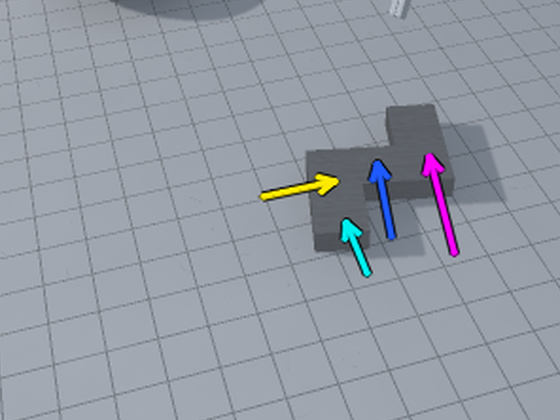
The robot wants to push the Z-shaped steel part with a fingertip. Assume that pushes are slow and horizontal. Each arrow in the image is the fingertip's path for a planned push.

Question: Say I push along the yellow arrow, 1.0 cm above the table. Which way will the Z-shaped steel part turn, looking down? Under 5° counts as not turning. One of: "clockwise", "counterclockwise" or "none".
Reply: none
